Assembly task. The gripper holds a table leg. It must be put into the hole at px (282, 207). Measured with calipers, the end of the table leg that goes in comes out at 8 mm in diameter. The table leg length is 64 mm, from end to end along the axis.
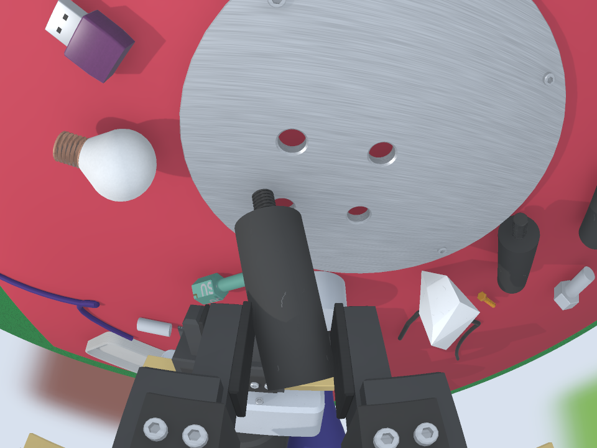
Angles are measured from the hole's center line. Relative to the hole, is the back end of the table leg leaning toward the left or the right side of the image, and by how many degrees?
Toward the right side, 14.5 degrees

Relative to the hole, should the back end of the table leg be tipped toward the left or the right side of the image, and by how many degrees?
Toward the left side, 14.5 degrees

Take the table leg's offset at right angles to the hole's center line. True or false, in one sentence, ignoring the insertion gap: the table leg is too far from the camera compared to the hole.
False, it is not too far from the camera.

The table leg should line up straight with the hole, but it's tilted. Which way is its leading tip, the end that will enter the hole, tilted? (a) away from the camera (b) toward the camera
b

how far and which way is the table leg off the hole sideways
7.6 mm left

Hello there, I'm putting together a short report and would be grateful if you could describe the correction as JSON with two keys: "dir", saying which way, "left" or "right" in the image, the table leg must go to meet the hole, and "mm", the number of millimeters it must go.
{"dir": "right", "mm": 7.6}
